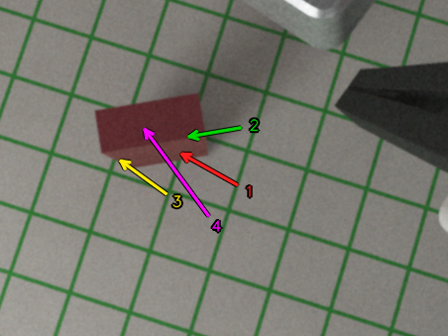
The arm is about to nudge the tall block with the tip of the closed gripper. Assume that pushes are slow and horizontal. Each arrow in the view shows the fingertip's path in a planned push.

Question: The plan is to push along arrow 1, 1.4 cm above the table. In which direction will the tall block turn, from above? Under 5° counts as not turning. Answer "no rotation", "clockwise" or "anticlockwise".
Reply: anticlockwise
